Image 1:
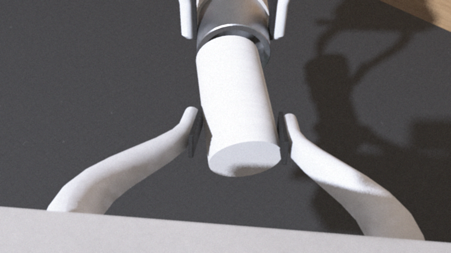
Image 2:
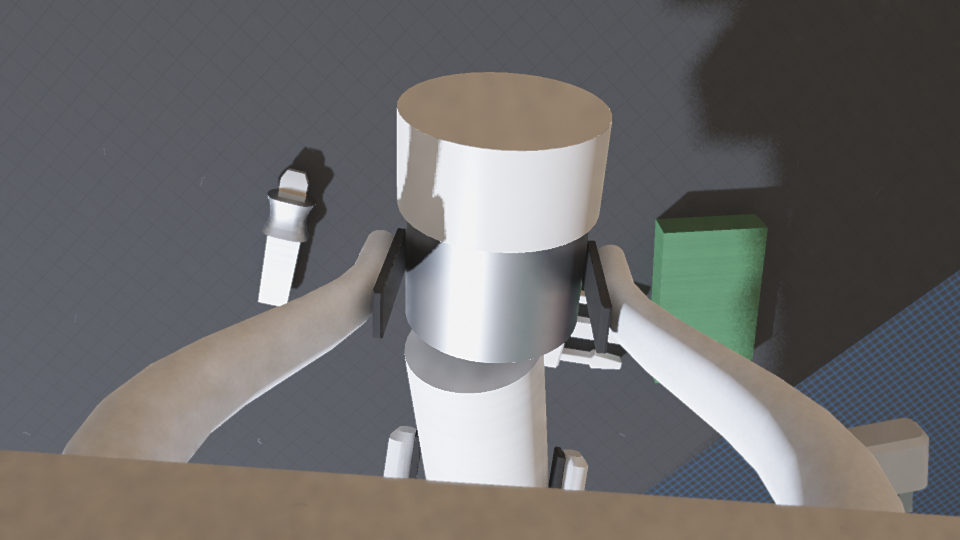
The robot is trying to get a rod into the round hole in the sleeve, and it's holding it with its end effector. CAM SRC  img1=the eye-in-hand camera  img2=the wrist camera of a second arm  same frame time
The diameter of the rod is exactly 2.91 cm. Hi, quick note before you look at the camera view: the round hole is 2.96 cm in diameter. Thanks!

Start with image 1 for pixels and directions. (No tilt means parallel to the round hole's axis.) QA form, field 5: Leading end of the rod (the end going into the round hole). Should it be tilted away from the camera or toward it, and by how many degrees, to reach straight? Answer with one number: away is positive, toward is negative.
6°
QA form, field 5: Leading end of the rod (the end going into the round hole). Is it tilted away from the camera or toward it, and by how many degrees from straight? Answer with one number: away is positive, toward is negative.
-6°
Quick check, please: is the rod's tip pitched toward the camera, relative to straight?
Yes
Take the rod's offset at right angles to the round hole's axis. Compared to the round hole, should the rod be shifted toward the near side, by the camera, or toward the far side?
Toward the far side, 3.4 mm.
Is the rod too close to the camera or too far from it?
Too close
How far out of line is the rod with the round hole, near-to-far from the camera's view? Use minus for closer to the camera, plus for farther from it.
-3.4 mm
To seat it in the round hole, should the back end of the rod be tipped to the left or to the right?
left
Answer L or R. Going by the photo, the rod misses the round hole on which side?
L
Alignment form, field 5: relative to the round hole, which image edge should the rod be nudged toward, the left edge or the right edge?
Right edge
